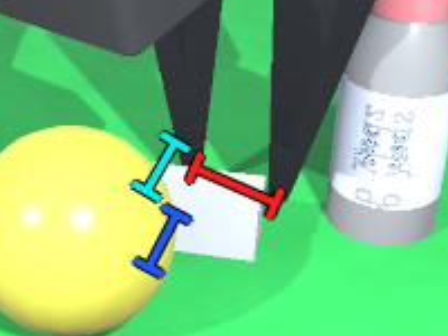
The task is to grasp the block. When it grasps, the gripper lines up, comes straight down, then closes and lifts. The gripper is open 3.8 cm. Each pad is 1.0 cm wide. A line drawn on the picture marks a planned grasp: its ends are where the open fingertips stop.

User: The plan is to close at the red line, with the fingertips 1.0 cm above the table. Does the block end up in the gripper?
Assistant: No
